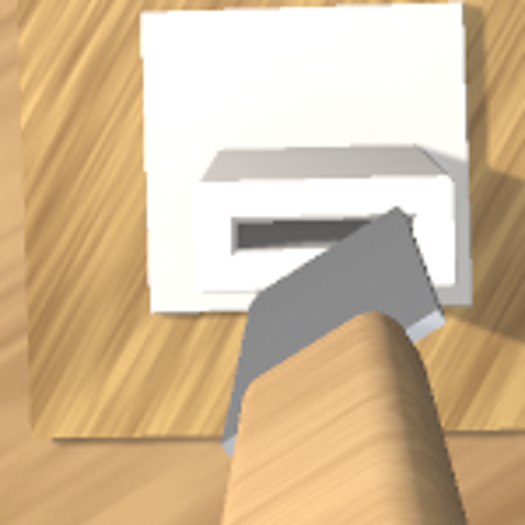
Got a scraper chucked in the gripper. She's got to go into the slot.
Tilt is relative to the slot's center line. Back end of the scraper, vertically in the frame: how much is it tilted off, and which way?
2°, down
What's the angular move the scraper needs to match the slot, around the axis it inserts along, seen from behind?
31 degrees clockwise
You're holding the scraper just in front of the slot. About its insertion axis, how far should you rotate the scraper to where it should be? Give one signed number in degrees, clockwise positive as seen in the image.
+31°
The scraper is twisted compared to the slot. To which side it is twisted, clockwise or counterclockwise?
Counterclockwise
